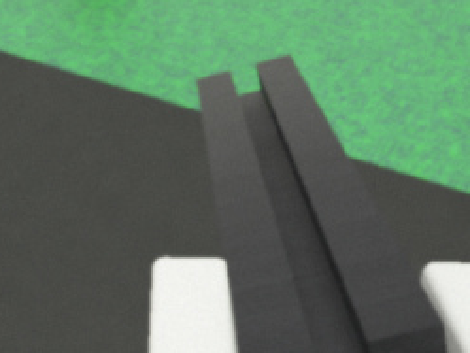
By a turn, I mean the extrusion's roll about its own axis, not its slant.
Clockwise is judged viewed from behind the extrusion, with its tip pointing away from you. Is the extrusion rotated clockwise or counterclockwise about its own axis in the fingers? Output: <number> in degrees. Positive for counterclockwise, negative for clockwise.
16
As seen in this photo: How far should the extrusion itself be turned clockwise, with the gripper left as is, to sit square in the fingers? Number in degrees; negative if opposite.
16
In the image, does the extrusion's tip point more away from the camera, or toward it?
Away
